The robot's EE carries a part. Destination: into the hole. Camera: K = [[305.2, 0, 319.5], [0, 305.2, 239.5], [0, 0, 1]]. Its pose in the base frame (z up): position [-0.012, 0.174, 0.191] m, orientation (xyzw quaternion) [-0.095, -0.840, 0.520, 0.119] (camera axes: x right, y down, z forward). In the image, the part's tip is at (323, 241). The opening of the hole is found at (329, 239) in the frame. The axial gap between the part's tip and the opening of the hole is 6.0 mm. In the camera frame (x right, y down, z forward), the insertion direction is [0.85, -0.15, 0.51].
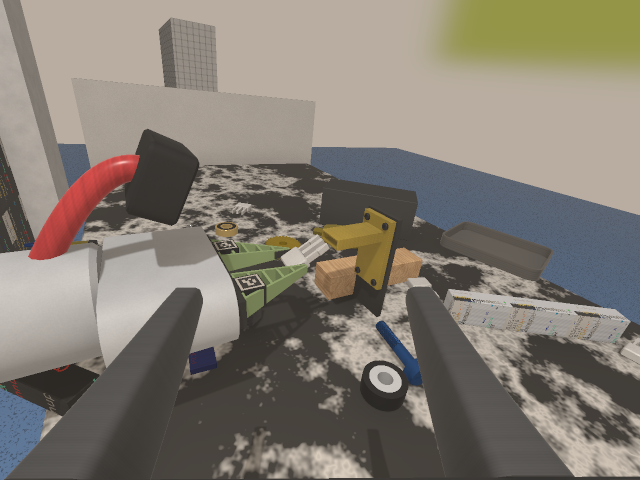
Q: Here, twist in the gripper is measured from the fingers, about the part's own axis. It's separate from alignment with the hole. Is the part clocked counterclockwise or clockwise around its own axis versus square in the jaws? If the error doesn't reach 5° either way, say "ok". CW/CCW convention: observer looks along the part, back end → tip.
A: ok

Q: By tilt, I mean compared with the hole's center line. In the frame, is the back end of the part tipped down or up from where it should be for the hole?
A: down

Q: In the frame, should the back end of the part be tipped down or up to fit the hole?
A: up

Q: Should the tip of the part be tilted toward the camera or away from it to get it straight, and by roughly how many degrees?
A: Away from the camera, 24°

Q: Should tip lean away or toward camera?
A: away

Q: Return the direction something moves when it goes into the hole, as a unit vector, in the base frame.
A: [-0.97, -0.26, 0.00]

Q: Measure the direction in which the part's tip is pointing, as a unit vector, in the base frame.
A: [-0.83, -0.12, 0.55]

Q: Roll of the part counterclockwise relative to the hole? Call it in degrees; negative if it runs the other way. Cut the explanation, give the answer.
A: 2

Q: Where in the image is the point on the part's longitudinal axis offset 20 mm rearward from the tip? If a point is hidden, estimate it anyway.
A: (303, 255)

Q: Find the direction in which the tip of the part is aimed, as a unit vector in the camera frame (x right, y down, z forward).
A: [0.81, -0.57, 0.11]

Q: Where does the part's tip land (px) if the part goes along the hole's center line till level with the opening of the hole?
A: (329, 240)

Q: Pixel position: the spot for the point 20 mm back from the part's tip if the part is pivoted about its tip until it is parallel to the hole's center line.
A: (301, 245)
